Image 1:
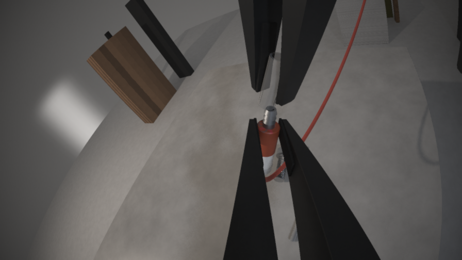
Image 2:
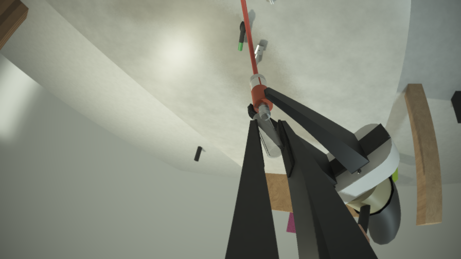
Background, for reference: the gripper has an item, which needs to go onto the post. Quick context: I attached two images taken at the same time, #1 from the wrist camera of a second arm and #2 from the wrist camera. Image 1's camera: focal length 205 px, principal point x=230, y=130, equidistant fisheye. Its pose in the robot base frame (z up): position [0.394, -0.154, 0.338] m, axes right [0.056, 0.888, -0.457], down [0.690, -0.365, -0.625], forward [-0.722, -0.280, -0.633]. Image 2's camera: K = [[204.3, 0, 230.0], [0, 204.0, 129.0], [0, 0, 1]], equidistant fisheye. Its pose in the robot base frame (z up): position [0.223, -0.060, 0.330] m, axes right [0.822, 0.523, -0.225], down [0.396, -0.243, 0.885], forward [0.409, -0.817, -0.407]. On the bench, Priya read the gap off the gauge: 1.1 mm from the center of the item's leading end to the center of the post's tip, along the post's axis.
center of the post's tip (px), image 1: x=271, y=108
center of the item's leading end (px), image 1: x=266, y=104
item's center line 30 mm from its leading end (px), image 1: x=278, y=62
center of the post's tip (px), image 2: x=265, y=117
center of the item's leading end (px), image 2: x=260, y=118
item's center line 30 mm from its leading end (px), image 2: x=274, y=148
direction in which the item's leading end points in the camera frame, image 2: [-0.18, -0.65, 0.74]
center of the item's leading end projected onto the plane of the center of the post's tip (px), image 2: x=260, y=117
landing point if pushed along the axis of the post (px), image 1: x=266, y=105

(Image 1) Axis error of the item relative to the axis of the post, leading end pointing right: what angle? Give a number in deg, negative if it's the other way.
-8

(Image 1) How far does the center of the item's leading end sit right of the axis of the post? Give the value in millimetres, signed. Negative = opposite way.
-3.1

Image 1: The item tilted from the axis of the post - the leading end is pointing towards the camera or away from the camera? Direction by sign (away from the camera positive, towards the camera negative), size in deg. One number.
7

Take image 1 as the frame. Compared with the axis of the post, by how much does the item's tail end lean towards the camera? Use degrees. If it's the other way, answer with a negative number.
7

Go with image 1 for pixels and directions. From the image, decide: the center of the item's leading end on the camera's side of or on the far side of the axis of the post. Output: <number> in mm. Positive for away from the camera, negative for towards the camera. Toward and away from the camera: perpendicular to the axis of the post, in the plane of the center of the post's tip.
2.5
